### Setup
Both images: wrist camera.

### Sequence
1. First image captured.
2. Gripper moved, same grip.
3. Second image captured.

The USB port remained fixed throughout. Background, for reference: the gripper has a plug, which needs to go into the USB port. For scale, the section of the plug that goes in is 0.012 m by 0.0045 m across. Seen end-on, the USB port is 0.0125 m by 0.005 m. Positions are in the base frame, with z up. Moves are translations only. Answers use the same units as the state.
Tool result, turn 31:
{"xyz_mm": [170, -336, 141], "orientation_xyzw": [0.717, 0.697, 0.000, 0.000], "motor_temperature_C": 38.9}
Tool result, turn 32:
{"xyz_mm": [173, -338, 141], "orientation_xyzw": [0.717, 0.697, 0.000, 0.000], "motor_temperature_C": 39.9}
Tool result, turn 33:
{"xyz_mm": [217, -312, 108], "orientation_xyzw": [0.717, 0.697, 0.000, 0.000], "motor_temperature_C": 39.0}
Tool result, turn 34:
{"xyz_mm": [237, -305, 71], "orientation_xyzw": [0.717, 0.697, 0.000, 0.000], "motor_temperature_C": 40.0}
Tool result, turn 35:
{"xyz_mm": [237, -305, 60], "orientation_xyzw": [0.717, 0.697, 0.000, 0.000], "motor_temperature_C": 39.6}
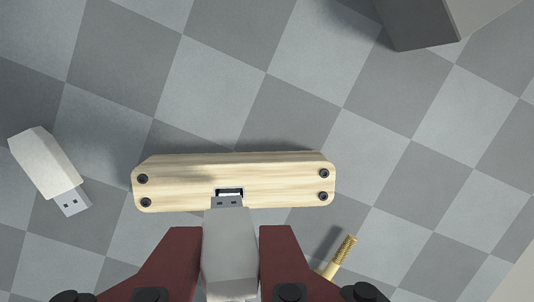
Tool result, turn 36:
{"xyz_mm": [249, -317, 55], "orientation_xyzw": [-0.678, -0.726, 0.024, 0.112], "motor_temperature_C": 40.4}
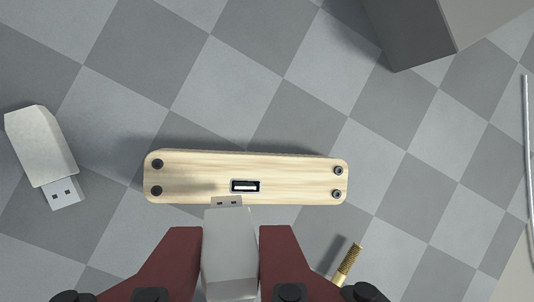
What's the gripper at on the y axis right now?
-317

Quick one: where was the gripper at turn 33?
[217, -312, 108]

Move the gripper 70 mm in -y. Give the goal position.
[249, -387, 55]
